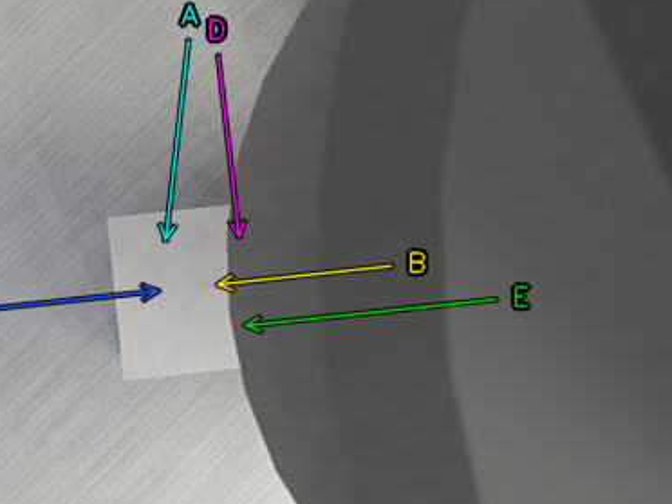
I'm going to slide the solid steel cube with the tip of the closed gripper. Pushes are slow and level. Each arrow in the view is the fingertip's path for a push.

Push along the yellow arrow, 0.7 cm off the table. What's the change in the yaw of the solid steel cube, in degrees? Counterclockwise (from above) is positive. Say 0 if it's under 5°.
0
